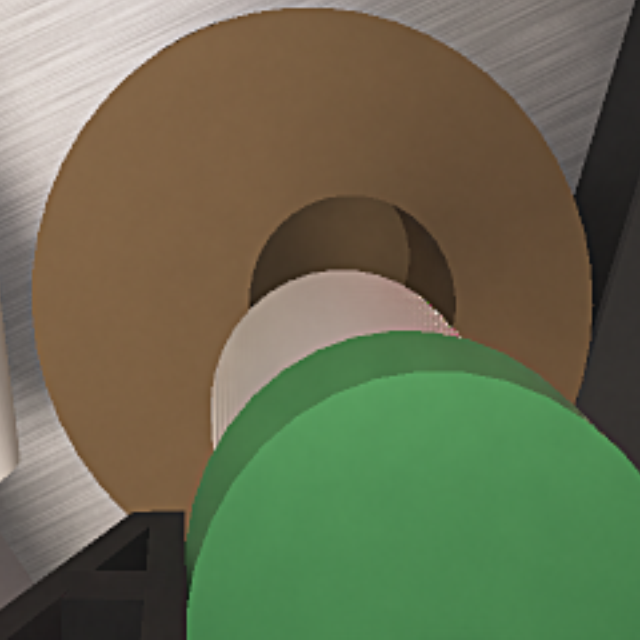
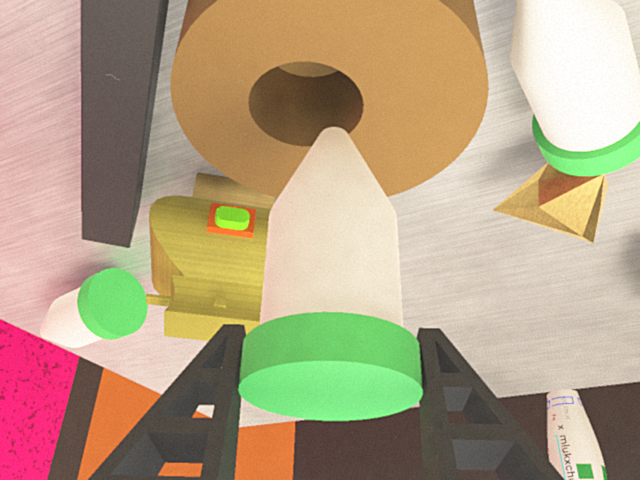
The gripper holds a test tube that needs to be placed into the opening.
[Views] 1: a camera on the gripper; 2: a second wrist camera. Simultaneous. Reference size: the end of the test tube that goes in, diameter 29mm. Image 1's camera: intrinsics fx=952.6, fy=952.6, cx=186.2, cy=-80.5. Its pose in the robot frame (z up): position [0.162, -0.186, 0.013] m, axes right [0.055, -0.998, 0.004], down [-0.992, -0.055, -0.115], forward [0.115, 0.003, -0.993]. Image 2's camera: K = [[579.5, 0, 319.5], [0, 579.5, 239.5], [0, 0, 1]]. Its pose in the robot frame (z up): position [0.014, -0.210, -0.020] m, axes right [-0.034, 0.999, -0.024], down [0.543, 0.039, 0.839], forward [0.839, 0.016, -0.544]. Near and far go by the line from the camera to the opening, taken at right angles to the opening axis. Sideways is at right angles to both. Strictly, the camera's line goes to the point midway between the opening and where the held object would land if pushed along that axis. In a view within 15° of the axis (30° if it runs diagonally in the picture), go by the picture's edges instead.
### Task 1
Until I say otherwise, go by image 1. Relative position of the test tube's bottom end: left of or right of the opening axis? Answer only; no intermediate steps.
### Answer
left
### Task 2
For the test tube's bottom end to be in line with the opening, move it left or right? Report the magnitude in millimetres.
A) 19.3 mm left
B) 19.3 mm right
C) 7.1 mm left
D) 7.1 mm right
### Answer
D
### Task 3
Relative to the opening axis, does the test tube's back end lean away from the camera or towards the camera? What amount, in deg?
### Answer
0.0°
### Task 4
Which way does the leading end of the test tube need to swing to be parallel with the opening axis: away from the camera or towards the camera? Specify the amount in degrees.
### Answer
0.0°
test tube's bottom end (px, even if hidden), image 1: [312, 332]
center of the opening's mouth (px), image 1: [352, 301]
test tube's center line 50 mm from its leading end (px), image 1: [392, 521]
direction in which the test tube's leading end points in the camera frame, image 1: [0.00, 0.12, 0.99]
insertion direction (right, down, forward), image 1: [0.00, 0.12, 0.99]
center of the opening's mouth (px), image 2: [306, 107]
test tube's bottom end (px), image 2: [334, 137]
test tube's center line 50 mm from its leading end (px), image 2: [331, 318]
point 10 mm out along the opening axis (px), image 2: [304, 135]
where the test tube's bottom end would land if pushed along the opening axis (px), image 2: [334, 104]
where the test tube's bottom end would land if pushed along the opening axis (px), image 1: [301, 308]
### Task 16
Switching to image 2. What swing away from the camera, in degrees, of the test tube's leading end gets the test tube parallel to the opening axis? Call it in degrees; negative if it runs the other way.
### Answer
0.0
